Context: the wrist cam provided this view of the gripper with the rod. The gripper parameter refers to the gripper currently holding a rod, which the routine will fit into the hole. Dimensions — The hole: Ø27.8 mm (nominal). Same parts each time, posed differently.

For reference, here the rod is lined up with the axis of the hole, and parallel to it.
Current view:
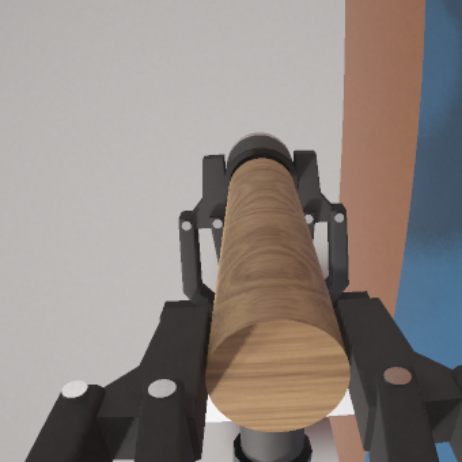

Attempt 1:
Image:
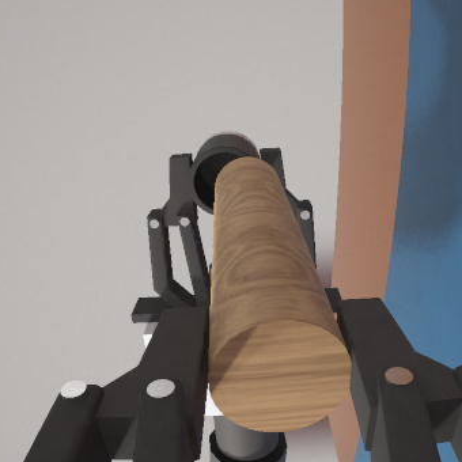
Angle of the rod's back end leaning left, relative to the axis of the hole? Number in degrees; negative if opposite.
-2.9
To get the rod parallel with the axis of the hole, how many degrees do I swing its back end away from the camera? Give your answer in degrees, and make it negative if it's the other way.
+0.4
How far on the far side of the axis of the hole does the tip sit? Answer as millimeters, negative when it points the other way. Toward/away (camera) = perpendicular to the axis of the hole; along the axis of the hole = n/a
-2
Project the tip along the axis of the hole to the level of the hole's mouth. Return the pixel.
(247, 180)
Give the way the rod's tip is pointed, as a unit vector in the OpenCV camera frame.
[-0.05, -0.49, 0.87]

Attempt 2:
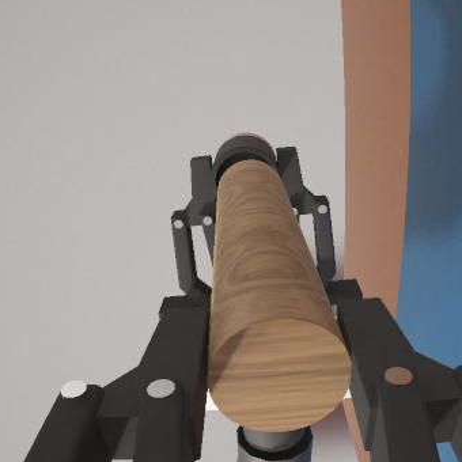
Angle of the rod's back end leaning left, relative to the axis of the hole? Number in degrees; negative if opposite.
-2.4
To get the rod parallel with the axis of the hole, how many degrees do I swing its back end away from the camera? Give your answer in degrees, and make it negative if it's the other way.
+0.3
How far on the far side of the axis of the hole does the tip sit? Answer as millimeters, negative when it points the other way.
-2
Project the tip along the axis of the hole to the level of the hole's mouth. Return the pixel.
(250, 177)
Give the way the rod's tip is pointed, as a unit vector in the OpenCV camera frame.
[-0.04, -0.48, 0.88]

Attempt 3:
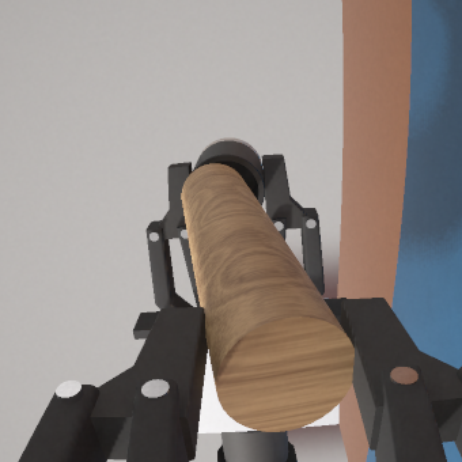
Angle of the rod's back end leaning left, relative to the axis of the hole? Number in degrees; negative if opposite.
-9.8
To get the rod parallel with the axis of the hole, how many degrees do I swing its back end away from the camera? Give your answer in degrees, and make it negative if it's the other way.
+3.0
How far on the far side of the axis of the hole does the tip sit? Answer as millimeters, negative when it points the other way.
+1
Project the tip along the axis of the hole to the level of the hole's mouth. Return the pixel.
(214, 193)
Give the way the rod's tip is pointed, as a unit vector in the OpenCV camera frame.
[-0.17, -0.46, 0.87]

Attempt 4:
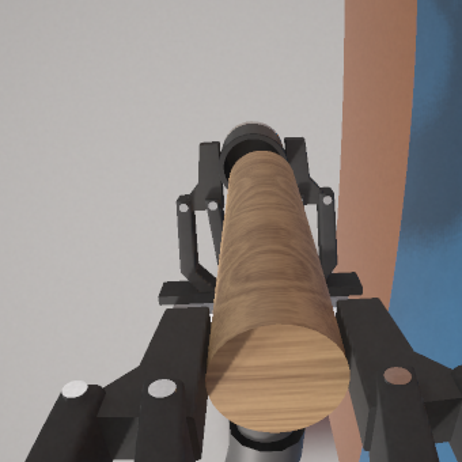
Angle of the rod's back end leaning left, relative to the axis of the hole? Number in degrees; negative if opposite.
0.0
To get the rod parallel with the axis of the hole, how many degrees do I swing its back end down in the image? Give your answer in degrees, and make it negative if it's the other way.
-1.9
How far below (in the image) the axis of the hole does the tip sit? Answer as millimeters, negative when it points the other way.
0
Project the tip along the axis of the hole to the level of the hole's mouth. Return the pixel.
(260, 167)
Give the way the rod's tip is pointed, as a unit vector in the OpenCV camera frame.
[0.01, -0.51, 0.86]

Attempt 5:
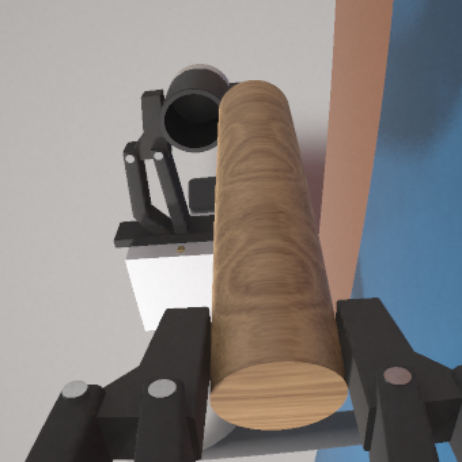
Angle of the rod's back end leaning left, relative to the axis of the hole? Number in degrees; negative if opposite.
-1.2
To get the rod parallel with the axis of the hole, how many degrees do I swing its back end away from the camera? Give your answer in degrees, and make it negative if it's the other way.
-3.5
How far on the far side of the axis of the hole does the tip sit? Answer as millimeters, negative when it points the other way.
-19
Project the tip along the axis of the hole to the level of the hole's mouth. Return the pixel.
(252, 87)
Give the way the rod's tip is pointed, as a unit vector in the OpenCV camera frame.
[-0.03, -0.74, 0.68]

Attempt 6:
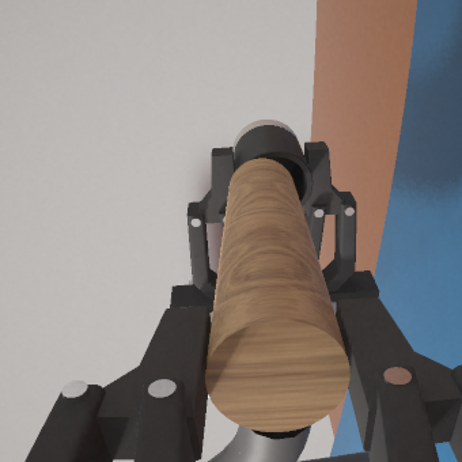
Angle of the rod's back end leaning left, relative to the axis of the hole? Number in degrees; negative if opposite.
+1.1
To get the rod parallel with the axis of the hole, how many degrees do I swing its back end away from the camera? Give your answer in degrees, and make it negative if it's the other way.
+12.0
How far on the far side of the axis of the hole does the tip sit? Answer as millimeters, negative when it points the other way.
-1
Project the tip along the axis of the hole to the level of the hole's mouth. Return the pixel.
(261, 186)
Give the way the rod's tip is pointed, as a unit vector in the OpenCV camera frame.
[0.00, -0.48, 0.88]

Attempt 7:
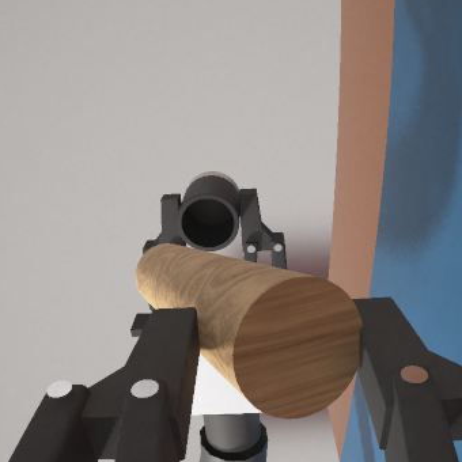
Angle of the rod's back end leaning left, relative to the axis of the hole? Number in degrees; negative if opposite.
-14.5
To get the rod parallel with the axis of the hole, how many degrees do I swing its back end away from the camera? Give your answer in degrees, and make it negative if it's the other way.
+27.1
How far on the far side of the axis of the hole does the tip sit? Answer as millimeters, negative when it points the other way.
+5
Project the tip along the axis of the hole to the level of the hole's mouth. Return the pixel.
(181, 226)
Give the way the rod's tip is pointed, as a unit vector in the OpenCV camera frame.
[-0.36, -0.14, 0.92]
